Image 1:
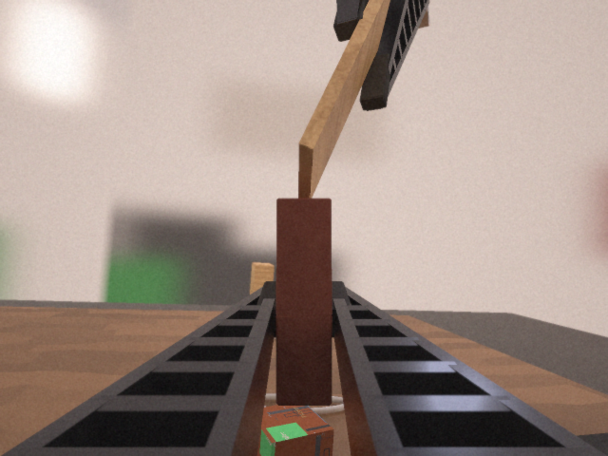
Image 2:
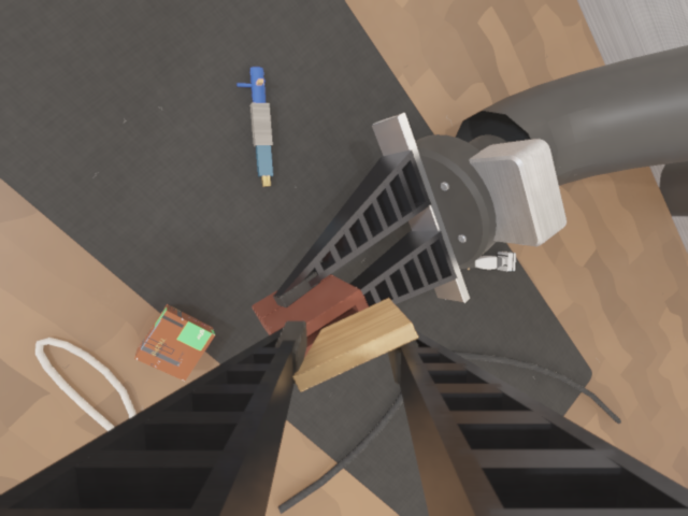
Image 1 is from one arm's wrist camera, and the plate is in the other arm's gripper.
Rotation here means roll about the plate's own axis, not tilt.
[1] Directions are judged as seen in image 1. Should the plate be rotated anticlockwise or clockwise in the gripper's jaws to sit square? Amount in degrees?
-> 25° anticlockwise

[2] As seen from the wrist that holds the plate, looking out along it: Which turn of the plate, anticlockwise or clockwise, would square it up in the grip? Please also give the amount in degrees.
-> 25° clockwise
